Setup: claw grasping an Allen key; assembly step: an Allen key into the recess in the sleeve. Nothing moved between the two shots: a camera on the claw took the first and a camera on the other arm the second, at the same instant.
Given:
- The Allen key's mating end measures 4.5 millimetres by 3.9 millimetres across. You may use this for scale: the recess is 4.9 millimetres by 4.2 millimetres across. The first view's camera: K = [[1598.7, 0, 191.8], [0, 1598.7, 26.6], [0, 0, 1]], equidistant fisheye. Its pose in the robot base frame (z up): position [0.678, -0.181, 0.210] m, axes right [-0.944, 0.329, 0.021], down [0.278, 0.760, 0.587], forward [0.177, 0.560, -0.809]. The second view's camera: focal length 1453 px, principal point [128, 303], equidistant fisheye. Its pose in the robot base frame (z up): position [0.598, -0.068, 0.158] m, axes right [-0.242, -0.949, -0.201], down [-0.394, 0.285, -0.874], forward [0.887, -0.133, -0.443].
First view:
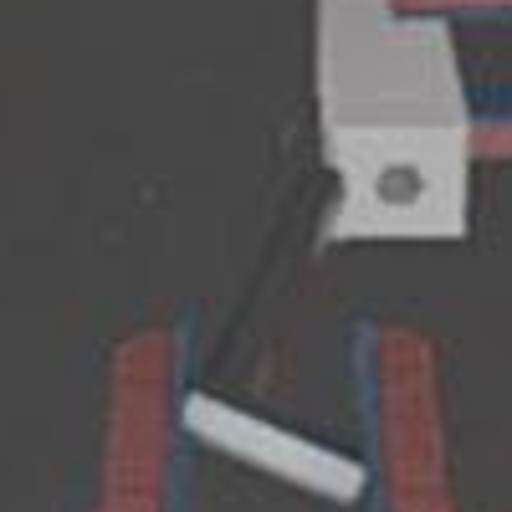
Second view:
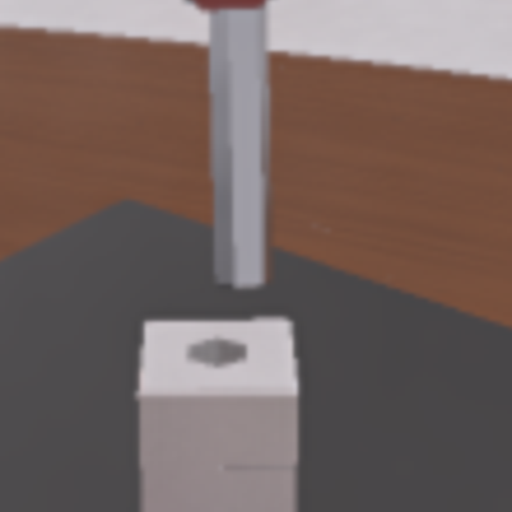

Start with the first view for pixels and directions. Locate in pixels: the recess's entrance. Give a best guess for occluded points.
[399, 185]

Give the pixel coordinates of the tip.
[324, 181]

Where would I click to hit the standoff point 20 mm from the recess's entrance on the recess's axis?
[418, 323]

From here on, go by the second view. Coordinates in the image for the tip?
[244, 284]

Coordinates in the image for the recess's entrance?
[218, 352]

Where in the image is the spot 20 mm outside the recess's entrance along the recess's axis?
[215, 87]

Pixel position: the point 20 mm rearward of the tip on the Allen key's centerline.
[237, 22]

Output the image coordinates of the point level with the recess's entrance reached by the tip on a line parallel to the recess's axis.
[244, 313]

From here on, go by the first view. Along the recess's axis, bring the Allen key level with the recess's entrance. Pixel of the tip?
[323, 166]

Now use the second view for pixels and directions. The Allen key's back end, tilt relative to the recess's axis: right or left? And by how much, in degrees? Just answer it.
Left, 0.9 degrees

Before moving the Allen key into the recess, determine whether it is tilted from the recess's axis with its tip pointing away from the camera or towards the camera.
Towards

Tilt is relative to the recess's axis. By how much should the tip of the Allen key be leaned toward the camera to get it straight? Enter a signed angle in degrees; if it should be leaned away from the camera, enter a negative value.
-15.6°

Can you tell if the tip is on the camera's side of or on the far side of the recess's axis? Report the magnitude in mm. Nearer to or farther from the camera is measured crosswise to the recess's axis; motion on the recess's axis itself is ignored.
Far side, 6.7 mm

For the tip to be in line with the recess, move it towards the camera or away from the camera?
Towards

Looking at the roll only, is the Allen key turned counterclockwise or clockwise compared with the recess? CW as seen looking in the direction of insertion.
Clockwise

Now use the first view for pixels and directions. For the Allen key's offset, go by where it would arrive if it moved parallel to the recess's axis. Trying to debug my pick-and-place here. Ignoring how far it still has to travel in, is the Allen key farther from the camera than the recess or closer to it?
Closer

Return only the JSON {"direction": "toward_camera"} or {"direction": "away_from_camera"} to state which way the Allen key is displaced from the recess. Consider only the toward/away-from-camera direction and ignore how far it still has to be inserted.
{"direction": "toward_camera"}
